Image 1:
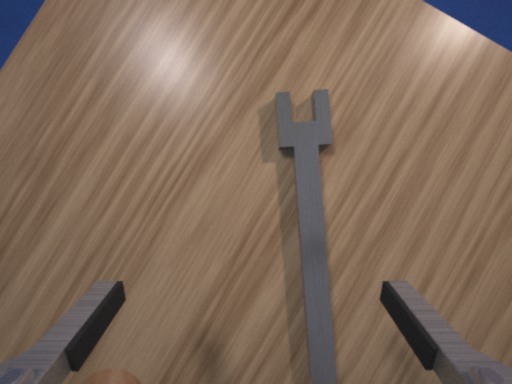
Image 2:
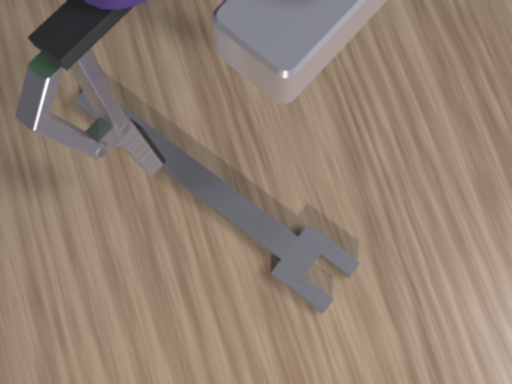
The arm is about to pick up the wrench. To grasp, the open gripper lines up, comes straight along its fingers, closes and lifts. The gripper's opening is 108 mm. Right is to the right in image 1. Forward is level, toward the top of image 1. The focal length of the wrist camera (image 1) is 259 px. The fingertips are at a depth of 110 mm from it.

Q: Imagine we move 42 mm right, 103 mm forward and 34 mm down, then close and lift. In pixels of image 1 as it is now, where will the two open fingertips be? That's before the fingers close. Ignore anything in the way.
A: (231, 85) and (420, 87)

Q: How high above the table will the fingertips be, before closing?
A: 38 mm

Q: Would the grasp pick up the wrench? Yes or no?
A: No

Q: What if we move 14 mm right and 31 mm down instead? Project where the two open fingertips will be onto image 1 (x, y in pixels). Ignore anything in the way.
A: (178, 270) and (378, 270)

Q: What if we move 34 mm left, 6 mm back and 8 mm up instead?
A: (26, 313) and (305, 313)

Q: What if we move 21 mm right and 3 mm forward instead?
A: (175, 282) and (430, 282)

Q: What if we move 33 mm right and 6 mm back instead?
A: (203, 304) and (457, 303)

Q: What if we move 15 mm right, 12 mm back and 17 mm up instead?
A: (143, 340) and (445, 339)

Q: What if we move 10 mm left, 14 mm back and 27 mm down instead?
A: (131, 300) and (337, 300)
